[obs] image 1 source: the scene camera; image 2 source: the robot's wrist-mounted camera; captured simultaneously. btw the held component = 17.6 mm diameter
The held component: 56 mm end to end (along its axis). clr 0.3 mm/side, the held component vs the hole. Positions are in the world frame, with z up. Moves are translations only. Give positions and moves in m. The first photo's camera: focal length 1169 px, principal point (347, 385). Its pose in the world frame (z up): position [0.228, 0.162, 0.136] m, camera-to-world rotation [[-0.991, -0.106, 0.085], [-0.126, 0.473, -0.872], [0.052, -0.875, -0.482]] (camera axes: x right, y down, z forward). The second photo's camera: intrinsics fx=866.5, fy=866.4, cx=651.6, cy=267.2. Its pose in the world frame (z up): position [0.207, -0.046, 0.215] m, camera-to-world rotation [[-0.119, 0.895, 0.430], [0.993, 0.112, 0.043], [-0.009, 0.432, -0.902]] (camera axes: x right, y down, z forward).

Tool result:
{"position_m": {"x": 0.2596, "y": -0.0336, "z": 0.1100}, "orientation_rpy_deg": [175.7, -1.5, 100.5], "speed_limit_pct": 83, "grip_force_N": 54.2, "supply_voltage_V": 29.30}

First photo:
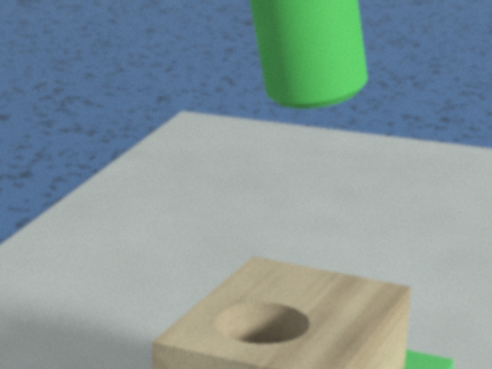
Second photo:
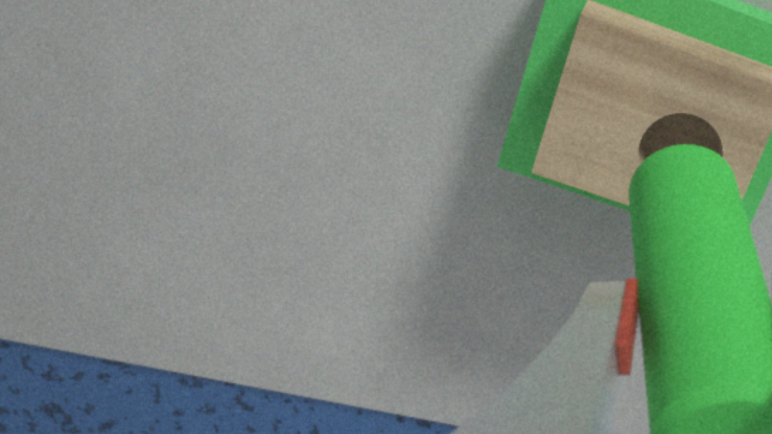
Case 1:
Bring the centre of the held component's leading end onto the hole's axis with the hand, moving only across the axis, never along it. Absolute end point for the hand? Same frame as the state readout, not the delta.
{"x": 0.2682, "y": -0.0318, "z": 0.1100}
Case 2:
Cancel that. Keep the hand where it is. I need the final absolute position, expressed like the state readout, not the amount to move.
{"x": 0.2596, "y": -0.0336, "z": 0.1100}
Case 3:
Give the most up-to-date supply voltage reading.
29.30 V
